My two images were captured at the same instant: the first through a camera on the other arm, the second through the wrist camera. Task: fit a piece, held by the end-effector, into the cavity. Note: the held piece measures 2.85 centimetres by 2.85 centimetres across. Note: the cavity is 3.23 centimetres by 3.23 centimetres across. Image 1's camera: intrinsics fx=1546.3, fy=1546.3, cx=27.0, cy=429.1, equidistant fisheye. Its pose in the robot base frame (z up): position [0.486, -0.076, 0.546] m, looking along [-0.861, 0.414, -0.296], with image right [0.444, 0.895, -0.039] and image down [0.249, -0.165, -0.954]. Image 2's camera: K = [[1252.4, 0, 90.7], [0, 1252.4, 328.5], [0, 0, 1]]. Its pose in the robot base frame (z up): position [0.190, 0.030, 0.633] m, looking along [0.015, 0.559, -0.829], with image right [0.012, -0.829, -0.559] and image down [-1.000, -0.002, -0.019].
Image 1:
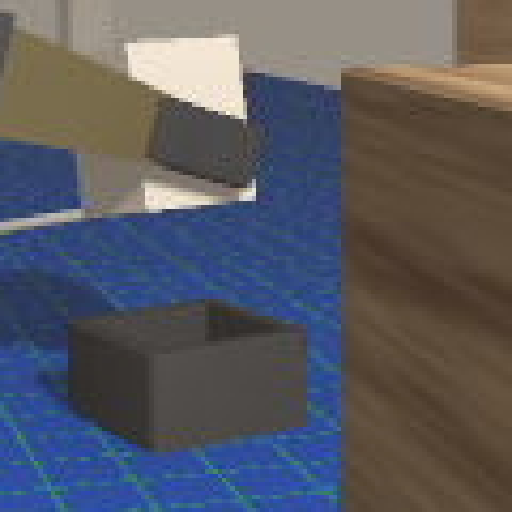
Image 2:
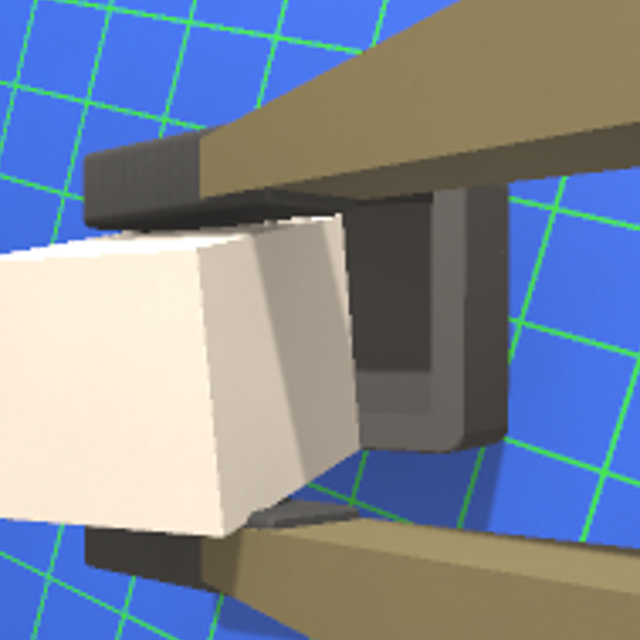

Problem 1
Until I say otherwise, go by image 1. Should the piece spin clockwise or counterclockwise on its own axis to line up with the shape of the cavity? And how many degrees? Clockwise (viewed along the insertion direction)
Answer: Clockwise, 1°
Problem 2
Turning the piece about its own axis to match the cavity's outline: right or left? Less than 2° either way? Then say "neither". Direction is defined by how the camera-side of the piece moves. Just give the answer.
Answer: neither
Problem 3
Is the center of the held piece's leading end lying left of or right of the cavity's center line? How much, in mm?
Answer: Left, 3.2 mm
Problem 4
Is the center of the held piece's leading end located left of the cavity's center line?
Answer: Yes
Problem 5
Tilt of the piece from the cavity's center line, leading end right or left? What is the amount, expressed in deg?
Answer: Right, 6°
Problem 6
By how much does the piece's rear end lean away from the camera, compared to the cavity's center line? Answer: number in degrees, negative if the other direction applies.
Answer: 9
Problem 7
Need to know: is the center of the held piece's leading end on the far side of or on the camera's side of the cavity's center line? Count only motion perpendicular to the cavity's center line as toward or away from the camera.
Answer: Far side
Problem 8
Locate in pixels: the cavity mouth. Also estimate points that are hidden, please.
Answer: (184, 324)
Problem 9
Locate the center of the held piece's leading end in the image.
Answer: (168, 208)
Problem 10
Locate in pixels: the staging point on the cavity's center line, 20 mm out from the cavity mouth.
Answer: (183, 237)
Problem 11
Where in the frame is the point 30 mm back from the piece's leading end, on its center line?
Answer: (151, 76)
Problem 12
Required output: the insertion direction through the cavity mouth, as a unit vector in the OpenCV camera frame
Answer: [0.04, 0.95, 0.30]
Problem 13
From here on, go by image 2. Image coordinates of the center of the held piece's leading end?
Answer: (244, 335)
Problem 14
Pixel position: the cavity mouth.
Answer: (322, 305)
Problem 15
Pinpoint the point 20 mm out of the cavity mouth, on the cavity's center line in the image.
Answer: (260, 299)
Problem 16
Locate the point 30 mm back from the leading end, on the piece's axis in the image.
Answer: (120, 381)
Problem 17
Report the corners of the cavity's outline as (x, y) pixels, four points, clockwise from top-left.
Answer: (224, 199), (432, 186), (430, 421), (221, 412)
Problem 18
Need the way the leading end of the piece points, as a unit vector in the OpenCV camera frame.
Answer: [0.55, -0.16, 0.82]
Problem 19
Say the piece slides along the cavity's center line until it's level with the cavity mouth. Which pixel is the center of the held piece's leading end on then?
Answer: (327, 337)
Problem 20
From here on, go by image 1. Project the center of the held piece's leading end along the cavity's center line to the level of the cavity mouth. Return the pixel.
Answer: (170, 321)
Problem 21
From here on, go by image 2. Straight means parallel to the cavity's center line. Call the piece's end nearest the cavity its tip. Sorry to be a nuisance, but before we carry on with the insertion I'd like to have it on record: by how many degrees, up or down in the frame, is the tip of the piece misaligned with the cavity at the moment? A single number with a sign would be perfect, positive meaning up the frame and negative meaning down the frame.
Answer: +10°
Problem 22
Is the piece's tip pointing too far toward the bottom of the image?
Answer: No
